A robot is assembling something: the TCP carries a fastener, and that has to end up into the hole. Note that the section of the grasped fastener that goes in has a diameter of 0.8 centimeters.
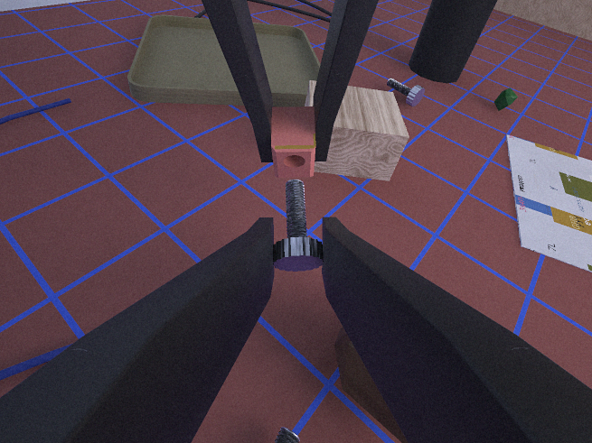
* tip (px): (294, 183)
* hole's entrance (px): (294, 161)
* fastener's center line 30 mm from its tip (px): (297, 251)
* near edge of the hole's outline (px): (294, 155)
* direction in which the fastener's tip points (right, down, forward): [-0.04, -0.86, 0.50]
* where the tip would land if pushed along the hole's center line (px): (294, 163)
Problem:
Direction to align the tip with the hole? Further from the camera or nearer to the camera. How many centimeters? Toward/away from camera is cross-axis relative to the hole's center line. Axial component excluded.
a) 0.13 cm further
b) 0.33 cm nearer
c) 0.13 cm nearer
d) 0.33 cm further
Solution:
c
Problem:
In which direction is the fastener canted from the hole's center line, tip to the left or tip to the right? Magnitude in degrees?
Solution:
left, 2°
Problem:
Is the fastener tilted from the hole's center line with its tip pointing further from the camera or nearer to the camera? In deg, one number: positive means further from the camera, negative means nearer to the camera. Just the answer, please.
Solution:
+1
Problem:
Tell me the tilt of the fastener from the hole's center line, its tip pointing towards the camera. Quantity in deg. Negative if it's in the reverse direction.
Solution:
-1
